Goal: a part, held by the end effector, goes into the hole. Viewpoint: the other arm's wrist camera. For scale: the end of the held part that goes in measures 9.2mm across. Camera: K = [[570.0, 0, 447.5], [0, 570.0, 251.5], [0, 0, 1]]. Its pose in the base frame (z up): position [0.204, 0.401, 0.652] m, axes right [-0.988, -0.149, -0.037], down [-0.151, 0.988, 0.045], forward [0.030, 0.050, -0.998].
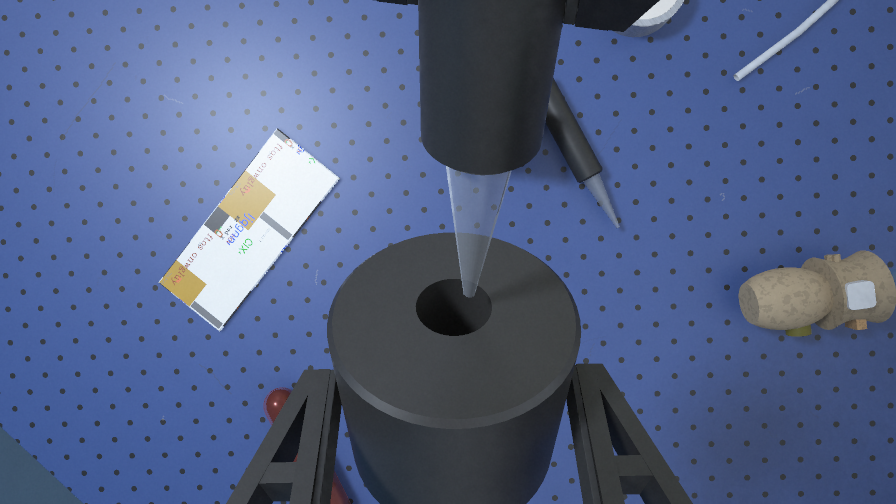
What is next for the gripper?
Swing the part's back end 6° away from the camera, pivoting on its tip. Shift the part 2.4 mm left. Then guide it straight in.
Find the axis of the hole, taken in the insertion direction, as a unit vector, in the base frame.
[-0.09, 0.76, -0.65]
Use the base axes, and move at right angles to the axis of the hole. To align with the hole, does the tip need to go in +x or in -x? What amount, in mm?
2.5 mm +x
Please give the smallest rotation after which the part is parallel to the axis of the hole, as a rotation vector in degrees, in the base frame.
[5, 2, 1]
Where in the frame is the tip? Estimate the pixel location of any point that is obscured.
(469, 292)
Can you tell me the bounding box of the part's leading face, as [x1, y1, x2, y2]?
[463, 288, 474, 297]
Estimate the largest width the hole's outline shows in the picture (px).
76
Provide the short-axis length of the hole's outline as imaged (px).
57
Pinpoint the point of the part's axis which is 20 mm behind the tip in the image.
(476, 201)
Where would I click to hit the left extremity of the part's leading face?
(463, 292)
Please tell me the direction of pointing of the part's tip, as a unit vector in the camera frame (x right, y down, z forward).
[-0.02, 0.66, 0.75]
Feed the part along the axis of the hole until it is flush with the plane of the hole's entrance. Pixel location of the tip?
(468, 308)
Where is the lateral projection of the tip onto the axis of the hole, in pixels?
(454, 290)
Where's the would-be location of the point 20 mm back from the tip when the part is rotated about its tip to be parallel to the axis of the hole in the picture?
(472, 191)
